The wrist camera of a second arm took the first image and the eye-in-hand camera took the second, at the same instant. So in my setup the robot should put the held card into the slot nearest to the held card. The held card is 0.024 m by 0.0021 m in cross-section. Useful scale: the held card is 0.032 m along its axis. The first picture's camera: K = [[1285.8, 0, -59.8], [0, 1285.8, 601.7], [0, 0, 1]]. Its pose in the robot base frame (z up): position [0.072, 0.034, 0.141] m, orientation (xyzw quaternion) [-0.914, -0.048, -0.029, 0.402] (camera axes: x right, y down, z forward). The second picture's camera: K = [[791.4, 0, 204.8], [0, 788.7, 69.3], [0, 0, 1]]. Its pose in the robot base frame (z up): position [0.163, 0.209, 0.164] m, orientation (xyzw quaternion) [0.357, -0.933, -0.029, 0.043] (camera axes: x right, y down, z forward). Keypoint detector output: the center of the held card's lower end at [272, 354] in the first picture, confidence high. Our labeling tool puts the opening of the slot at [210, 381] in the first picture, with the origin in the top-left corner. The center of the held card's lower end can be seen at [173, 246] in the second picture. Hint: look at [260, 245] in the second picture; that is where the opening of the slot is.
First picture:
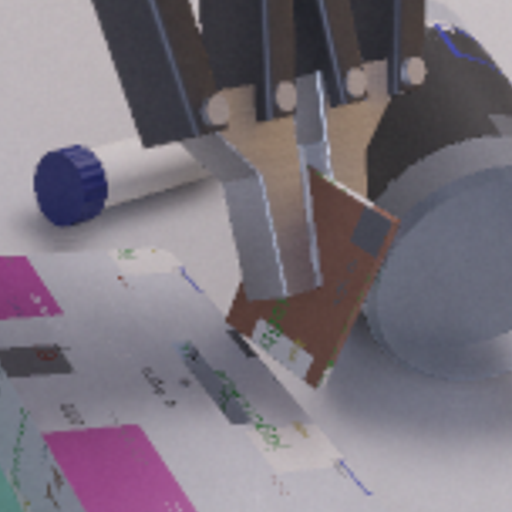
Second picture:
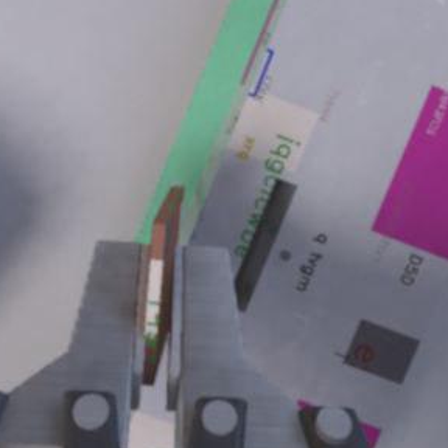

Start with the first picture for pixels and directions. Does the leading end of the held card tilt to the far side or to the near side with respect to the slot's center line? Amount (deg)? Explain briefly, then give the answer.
If it were straight, the held card would be seen about 61° from end-on
It's seen about 65° from end-on
Its back end leans 65 - 61 = 4° to the far side, so its leading end points to the near side
Final answer: Near side, 4°
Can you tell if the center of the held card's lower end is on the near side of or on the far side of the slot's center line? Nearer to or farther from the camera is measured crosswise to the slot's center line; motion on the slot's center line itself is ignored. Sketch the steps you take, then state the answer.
The first picture: leading end at [272, 354], slot at [210, 381]
The second picture: leading end at [173, 246], slot at [260, 245]
Let g be the gap along the axis, d the offset away from the first picture's camera, and s the offset to the right in the first picture
s ≈ 9.3 mm
In the first picture it looks 7.2 mm out along the axis: 0.86 g + 0.51 d - 0.01 s = 7.2
In the second picture it looks -14.8 mm across the axis (right is positive): -0.98 d - 0.19 s = -14.8
Solving: g = 0.6 mm, d = 13.3 mm
Final answer: Far side
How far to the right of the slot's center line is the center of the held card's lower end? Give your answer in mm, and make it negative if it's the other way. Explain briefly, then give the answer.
Leading end at [272, 354], slot at [210, 381]
Gap along the axis ≈ 0.7 mm
Pushed straight in, it lands at [271, 357]
Its miss has a component of 52.4 px right
Scale that way ≈ 5.66 px/mm
Offset = 52.4 / 5.66 = 9.3 mm
Final answer: 9.3
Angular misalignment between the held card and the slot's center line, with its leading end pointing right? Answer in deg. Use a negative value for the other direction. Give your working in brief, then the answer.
Leading end at [272, 354]
30 mm back along its center line: [339, 199]
If it were straight, that would be at [320, 199]
The difference has a component of 18.1 px right
At about 6.12 px/mm, that's 18.1 / 6.12 = 3.0 mm
Its back end leans asin(3.0 / 30) = 6° that way, so its leading end points left
Final answer: -6
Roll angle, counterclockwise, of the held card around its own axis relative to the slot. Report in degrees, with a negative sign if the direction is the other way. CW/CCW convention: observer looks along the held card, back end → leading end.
17
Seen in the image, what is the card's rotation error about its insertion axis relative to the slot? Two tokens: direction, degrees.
anticlockwise 17
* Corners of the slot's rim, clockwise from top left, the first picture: [169, 342], [190, 341], [254, 422], [231, 425]
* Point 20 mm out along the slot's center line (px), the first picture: [238, 279]
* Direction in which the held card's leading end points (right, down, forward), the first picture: [-0.21, 0.74, 0.64]
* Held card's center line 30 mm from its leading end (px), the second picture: [154, 300]
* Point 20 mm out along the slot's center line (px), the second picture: [276, 284]
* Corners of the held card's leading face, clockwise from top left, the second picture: [173, 181], [184, 182], [174, 310], [163, 309]
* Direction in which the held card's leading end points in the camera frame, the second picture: [0.05, -0.04, 1.00]
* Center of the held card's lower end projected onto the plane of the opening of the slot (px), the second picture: [173, 245]
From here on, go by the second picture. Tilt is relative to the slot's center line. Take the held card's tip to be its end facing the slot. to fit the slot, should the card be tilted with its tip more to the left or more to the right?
left
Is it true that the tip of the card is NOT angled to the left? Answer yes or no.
yes
